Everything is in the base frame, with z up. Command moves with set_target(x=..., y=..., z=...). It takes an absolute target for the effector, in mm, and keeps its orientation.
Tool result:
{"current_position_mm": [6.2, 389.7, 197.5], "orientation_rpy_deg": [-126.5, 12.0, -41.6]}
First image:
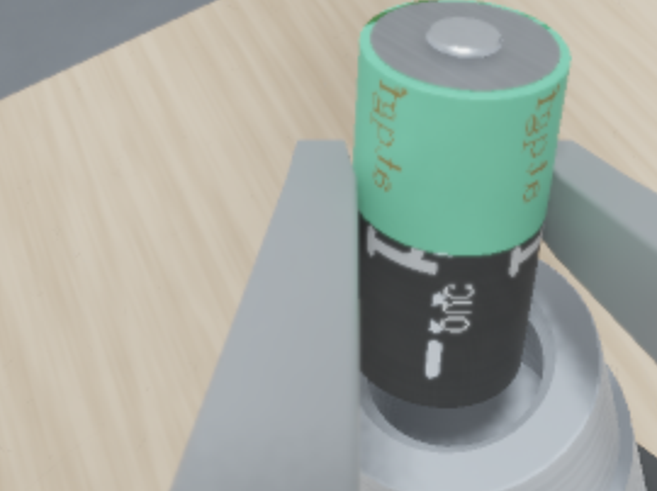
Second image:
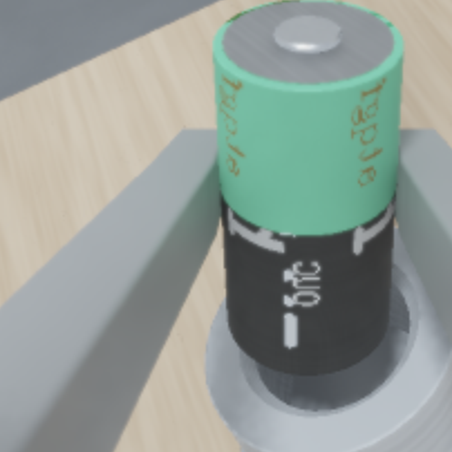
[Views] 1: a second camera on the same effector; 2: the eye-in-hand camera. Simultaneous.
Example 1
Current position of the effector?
[6.2, 389.7, 197.5]
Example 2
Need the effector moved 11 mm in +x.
set_target(x=17.2, y=389.7, z=197.5)
